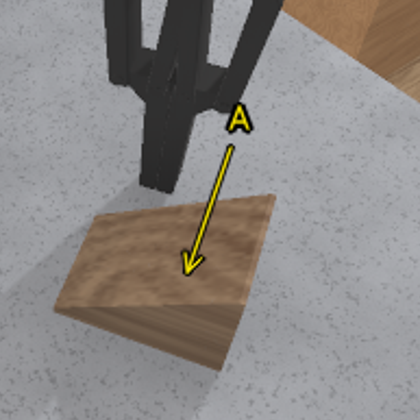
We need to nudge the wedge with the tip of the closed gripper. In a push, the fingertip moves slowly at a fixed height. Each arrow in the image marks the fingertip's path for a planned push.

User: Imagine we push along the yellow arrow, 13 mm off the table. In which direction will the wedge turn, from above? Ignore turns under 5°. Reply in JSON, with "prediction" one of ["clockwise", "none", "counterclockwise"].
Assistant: {"prediction": "none"}

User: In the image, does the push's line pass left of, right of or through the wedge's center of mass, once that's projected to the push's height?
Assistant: Through it

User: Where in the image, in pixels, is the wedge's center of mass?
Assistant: (182, 275)

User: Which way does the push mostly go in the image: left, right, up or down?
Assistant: down

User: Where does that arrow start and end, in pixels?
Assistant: From (230, 147) to (187, 271)
